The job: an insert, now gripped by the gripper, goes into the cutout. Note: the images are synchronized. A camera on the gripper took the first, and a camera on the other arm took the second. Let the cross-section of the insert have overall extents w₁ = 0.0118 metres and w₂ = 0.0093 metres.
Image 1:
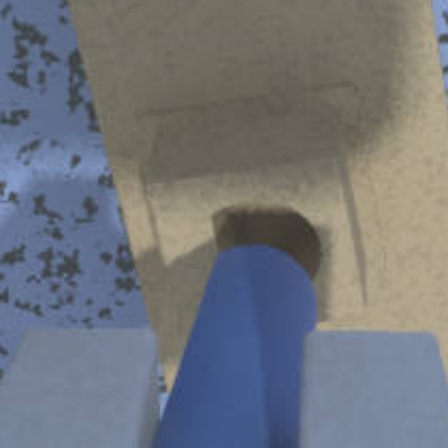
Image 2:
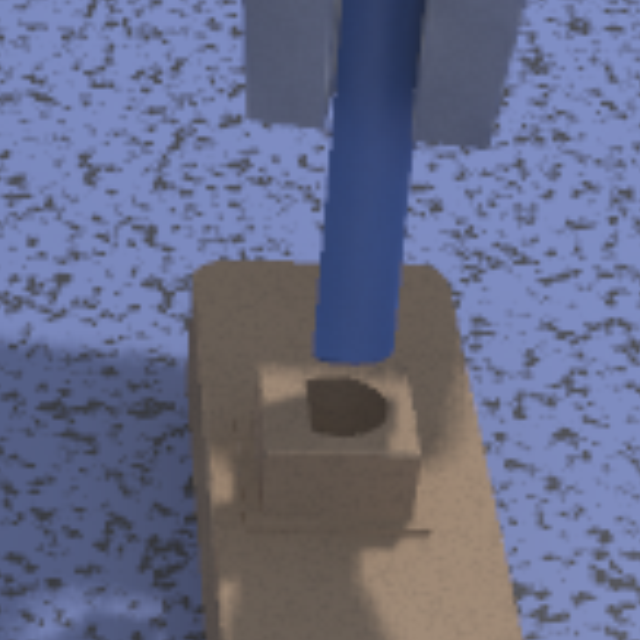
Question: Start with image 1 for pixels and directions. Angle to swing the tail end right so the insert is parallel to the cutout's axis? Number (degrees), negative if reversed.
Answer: 3
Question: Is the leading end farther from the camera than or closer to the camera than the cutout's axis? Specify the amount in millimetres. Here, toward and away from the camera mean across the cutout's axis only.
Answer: 0.0 mm
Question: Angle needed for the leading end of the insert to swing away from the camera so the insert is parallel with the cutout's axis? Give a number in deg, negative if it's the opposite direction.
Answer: -18
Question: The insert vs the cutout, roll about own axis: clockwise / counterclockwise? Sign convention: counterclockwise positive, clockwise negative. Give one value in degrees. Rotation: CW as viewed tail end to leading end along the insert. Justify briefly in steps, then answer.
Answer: Across its leading end, its midline runs from [208, 305] to [296, 307]
Matched to the cutout, that would run from [209, 313] to [296, 299]
So it's rolled about 11° clockwise
=> -11
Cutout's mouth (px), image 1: [257, 254]
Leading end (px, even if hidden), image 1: [252, 306]
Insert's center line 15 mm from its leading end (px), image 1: [237, 373]
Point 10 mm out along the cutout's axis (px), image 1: [251, 321]
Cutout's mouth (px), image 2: [337, 406]
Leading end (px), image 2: [343, 351]
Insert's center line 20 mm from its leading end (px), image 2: [358, 184]
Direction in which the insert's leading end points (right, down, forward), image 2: [-0.07, 0.90, 0.42]
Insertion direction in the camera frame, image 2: [-0.06, 0.73, 0.68]
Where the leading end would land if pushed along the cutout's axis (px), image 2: [337, 406]
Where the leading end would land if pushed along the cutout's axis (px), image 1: [257, 254]
